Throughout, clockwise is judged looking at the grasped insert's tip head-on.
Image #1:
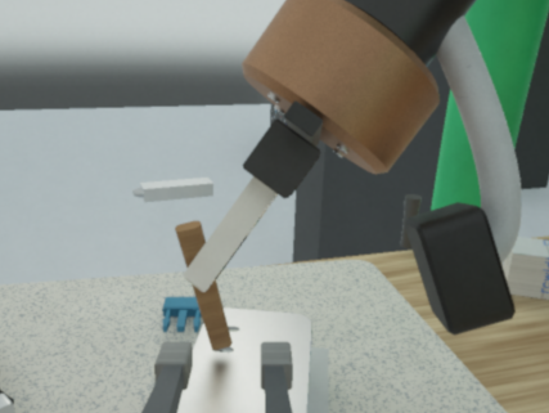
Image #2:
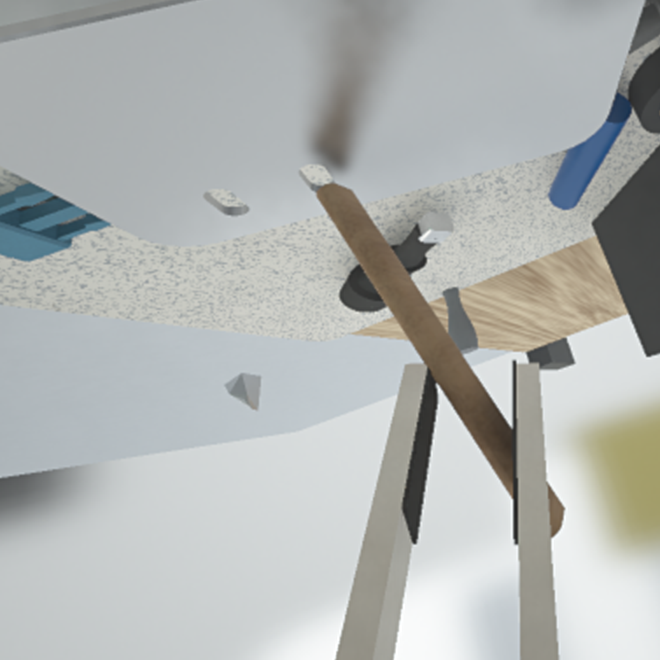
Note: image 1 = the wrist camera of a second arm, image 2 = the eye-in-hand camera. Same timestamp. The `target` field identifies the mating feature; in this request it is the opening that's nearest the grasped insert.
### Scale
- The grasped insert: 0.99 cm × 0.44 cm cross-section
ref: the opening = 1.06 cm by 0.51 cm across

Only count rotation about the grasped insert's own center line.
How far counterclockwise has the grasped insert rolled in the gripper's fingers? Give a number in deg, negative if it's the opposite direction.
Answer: -13

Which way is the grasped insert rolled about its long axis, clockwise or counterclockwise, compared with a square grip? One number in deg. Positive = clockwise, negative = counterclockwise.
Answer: 13
